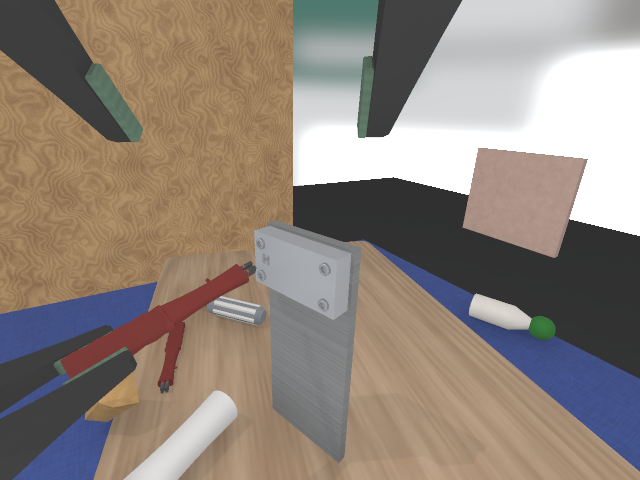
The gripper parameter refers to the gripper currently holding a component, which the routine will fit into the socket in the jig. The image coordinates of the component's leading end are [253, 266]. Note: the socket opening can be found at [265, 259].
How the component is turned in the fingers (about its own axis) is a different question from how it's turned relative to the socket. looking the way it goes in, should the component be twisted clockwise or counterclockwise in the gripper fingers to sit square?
counterclockwise

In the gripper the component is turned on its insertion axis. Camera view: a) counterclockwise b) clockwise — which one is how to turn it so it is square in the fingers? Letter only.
a

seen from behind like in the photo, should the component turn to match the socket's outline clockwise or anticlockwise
anticlockwise

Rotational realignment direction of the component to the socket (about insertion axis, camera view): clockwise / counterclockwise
counterclockwise

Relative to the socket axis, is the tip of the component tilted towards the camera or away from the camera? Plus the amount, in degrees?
8° towards

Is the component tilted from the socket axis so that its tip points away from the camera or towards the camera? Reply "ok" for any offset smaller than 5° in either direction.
Towards

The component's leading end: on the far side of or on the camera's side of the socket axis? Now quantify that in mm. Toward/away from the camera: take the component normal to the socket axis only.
0.4 mm to the far side

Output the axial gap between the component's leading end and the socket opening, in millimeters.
8.4

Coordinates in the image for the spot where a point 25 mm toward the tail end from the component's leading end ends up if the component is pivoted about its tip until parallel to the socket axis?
[206, 285]

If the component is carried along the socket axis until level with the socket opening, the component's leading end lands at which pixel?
[266, 261]

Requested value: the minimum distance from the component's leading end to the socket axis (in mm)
1.1
